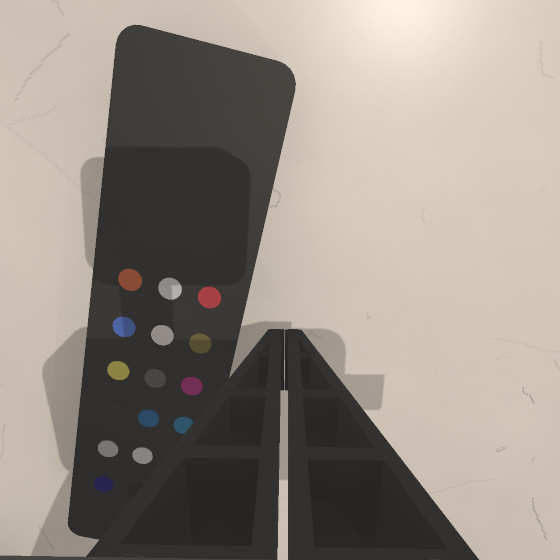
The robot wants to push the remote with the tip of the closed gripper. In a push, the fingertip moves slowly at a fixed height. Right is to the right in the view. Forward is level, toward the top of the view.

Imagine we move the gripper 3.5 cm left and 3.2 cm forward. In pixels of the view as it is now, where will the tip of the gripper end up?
(170, 240)

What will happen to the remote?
It slides, and turns counterclockwise by about 20° (seen from above).
